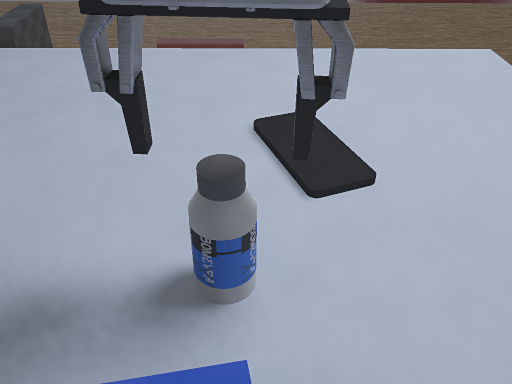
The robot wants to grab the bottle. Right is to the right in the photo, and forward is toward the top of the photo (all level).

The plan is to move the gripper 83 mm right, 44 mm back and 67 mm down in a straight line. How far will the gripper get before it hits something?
About 37 mm
